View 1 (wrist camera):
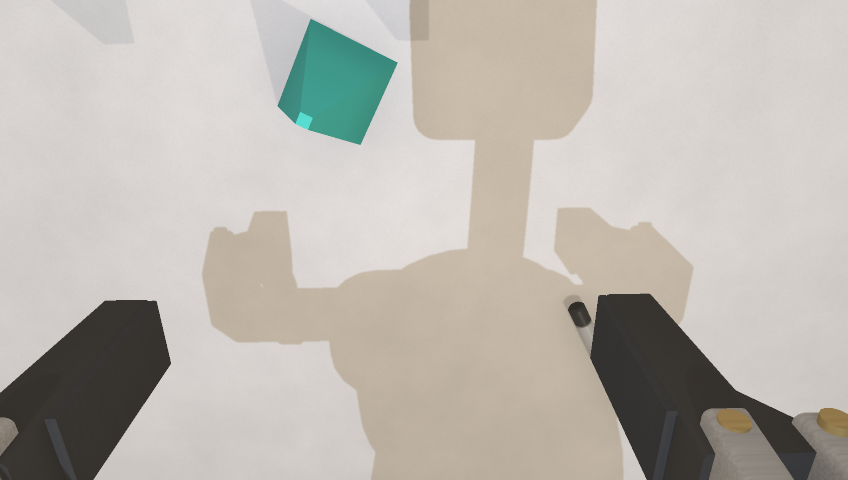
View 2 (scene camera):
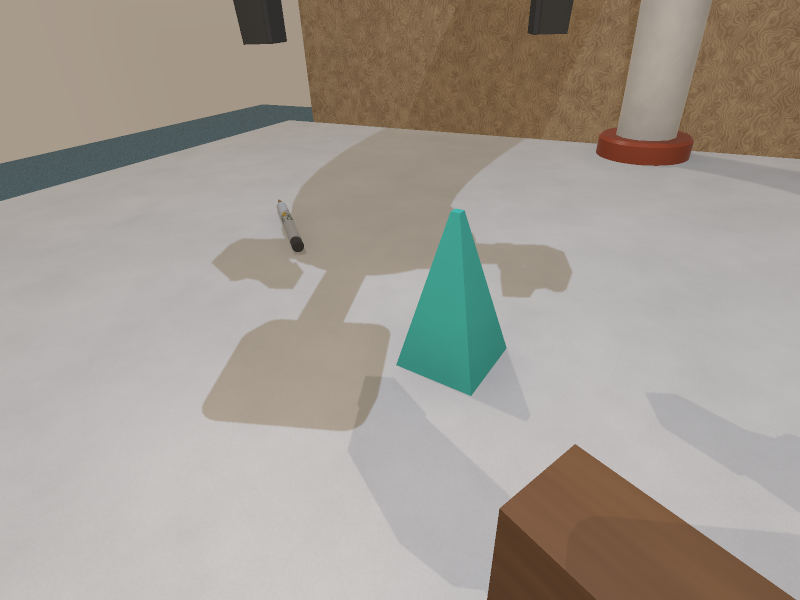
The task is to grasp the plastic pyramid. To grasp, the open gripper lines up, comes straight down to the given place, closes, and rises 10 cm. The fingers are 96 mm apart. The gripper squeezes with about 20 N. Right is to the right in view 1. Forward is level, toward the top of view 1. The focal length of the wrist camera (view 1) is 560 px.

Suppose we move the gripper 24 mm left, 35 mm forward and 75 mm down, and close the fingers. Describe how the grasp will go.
It's held firmly, and lifts cleanly.
